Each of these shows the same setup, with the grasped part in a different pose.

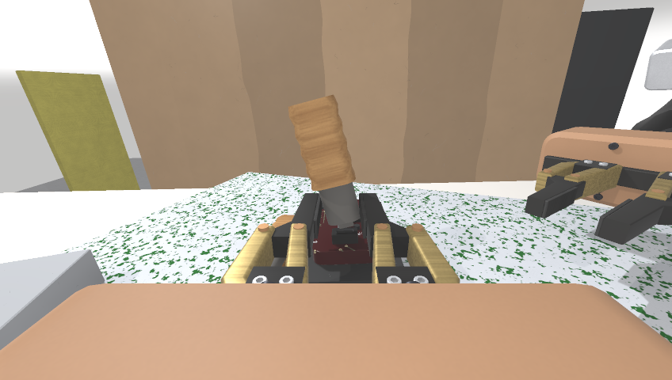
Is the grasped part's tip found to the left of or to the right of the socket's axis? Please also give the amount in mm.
Right, 1.3 mm
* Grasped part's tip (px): (346, 226)
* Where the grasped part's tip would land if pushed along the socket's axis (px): (346, 231)

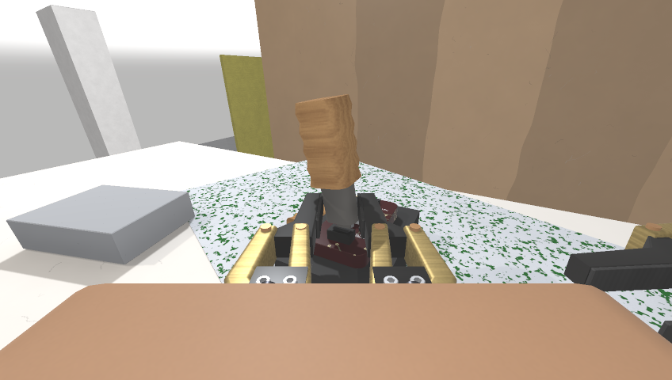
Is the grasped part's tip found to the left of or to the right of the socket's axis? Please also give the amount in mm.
Right, 2.0 mm
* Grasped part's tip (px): (344, 227)
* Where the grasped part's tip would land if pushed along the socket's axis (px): (344, 230)

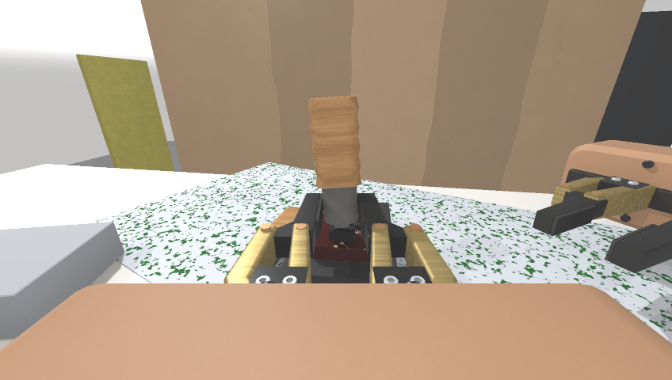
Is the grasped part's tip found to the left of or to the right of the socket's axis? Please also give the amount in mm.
Left, 0.2 mm
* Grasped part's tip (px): (342, 227)
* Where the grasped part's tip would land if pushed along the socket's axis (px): (342, 229)

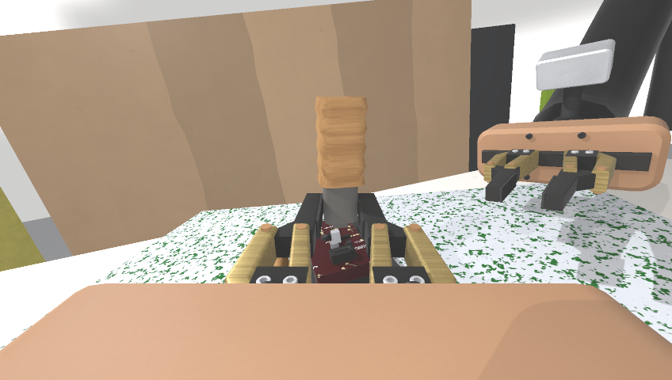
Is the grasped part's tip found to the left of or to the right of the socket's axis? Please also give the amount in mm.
Right, 1.3 mm
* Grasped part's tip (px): (340, 227)
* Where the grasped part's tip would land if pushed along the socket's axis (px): (344, 251)
